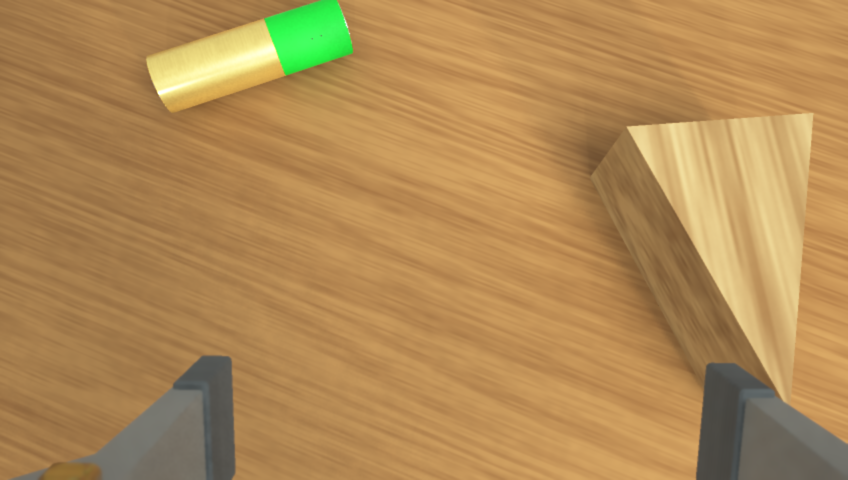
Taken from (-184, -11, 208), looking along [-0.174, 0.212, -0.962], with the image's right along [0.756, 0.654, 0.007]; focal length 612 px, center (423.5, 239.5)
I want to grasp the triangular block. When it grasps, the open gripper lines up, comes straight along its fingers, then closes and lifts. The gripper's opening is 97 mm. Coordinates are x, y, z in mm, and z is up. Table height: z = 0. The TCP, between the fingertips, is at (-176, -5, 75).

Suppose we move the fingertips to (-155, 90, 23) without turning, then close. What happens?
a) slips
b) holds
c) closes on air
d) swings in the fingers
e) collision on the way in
b

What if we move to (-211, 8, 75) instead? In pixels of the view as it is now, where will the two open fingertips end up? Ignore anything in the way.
(165, 263) and (601, 269)

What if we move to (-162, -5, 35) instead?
(314, 451) and (677, 456)
